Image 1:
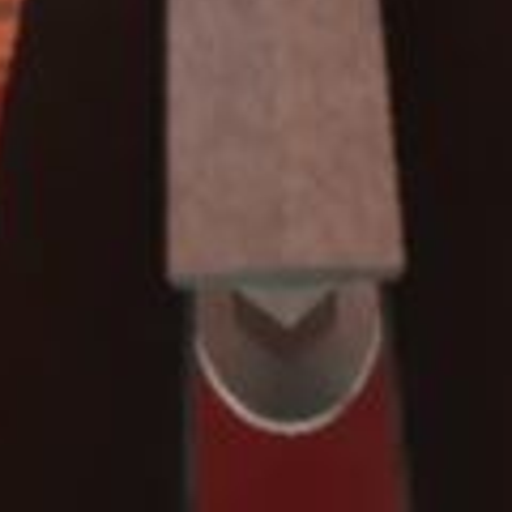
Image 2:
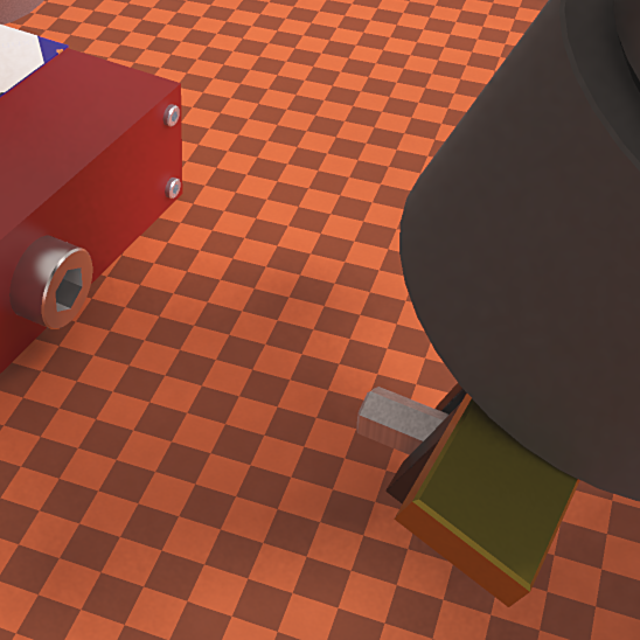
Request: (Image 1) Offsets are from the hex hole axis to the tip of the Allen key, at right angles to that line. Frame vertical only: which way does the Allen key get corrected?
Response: Toward the top

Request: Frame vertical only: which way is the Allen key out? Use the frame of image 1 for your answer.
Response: Toward the bottom

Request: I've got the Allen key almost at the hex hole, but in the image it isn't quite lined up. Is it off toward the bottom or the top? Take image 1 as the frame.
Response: bottom
